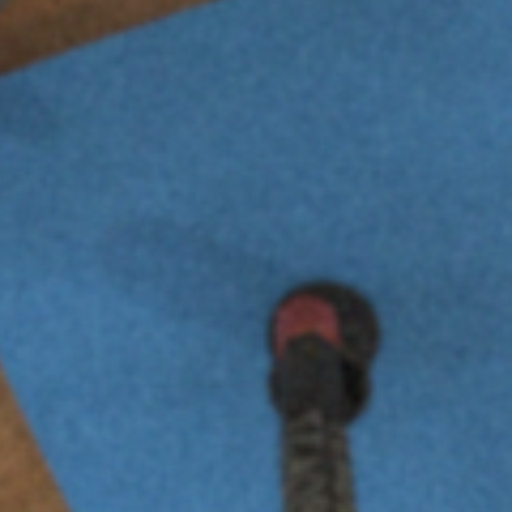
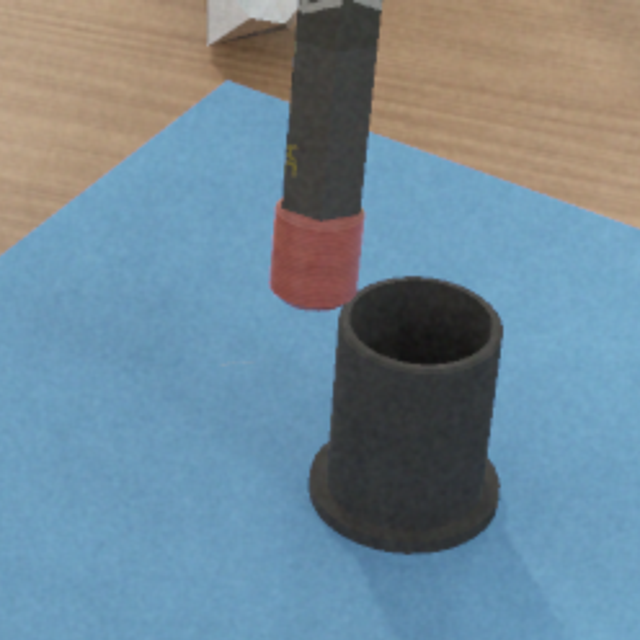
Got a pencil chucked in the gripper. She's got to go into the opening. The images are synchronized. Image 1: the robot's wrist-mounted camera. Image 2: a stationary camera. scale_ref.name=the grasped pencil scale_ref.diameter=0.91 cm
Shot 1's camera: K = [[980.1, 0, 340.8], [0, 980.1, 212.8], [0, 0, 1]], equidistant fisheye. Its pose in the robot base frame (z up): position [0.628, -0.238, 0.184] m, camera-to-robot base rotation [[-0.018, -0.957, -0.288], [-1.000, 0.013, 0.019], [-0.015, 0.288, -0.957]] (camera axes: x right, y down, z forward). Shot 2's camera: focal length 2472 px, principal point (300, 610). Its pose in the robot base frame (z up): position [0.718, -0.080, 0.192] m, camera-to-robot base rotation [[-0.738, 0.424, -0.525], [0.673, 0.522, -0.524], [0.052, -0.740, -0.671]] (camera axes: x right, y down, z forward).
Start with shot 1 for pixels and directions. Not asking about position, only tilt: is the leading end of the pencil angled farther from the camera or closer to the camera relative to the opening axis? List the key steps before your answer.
If it were straight, the pencil would be seen about 23° from end-on
It's seen about 29° from end-on
Its tail end leans 29 - 23 = 6° farther from the camera, so its leading end points closer to the camera
=> closer
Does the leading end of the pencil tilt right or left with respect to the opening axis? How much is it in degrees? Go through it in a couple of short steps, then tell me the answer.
Leading end at (306, 319)
30 mm back along its center line: (313, 433)
If it were straight, that would be at (294, 411)
The difference has a component of 20.6 px right
At about 7.85 px/mm, that's 20.6 / 7.85 = 2.6 mm
Its tail end leans asin(2.6 / 30) = 5° that way, so its leading end points left
=> 5 degrees left
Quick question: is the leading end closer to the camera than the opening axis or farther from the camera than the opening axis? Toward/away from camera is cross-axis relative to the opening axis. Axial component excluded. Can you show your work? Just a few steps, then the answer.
Shot 1: leading end at (306, 319), opening at (319, 389)
Shot 2: leading end at (312, 295), opening at (421, 321)
Let g be the gap along the axis, d the offset away from shot 1's camera, and s the offset to the right in shot 1
s ≈ -3.3 mm
In shot 1 it looks -10.6 mm out along the axis: 0.46 g + 0.89 d + 0.02 s = -10.6
In shot 2 it looks 1.6 mm out along the axis: 0.82 g + 0.38 d + 0.43 s = 1.6
Solving: g = 12.1 mm, d = -18.1 mm
=> closer
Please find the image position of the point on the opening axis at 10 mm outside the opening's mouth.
(317, 417)
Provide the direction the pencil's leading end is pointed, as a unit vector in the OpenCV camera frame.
[-0.06, -0.39, 0.92]
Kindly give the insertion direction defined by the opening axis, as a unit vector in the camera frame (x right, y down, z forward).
[0.01, -0.29, 0.96]
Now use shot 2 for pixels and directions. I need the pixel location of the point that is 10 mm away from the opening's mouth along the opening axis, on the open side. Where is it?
(428, 246)
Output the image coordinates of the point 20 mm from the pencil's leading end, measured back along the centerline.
(329, 114)
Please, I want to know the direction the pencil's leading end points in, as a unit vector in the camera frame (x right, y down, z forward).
[-0.08, 0.82, 0.57]
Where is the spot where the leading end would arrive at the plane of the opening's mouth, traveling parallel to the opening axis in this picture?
(305, 389)
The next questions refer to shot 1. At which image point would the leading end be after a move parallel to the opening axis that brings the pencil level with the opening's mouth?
(309, 291)
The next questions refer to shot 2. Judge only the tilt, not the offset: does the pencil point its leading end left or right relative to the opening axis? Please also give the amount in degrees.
1 degree left
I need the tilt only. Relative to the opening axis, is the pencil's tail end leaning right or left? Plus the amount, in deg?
1 degree right
